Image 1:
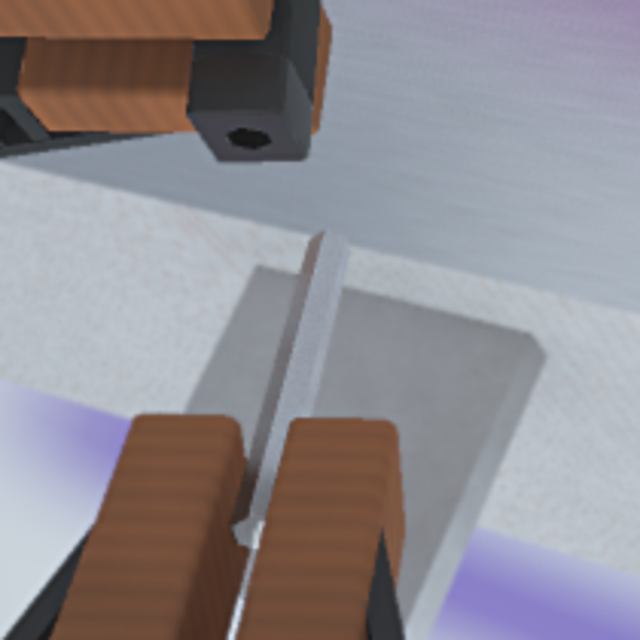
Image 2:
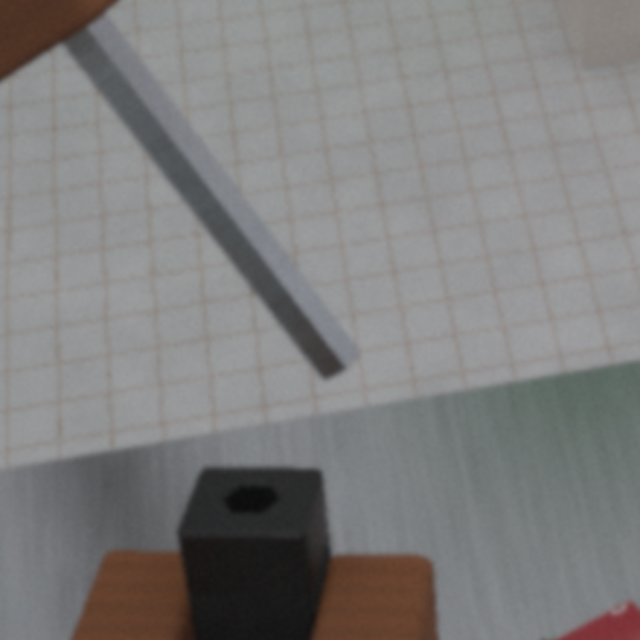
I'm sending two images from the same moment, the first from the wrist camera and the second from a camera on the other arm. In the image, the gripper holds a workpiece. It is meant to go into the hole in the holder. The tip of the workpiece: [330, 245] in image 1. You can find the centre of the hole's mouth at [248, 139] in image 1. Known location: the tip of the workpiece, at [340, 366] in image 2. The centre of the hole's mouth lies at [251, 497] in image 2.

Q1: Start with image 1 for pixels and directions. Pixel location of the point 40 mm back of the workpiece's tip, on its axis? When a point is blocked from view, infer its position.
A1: [257, 525]
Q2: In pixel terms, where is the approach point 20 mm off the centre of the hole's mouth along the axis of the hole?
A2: [231, 329]
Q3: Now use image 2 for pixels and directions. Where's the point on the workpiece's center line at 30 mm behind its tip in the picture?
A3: [101, 52]
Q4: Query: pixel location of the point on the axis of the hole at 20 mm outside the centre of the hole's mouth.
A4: [220, 277]
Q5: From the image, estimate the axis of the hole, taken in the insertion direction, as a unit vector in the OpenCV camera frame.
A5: [-0.02, 0.82, 0.57]
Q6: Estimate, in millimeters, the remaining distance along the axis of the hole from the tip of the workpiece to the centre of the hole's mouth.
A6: 9 mm
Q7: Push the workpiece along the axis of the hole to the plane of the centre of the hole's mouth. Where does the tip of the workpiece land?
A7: [348, 452]
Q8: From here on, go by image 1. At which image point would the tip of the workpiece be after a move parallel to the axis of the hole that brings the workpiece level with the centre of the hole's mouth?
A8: [335, 169]
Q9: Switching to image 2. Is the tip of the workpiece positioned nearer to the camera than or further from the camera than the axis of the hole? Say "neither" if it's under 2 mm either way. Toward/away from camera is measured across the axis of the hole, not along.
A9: further
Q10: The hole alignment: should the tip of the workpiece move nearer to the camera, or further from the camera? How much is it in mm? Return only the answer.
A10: nearer, 5 mm
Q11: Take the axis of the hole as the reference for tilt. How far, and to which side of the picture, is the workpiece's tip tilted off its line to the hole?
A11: 30° to the right
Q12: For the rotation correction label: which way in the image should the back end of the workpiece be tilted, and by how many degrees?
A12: Right, 30°
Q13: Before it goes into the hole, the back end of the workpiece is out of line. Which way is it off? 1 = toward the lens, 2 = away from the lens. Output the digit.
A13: 2
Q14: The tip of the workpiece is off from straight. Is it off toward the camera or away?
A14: toward
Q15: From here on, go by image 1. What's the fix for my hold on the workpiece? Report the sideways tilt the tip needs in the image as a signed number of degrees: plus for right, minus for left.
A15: -7°
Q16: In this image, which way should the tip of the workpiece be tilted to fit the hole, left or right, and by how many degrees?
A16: Left, 7 degrees
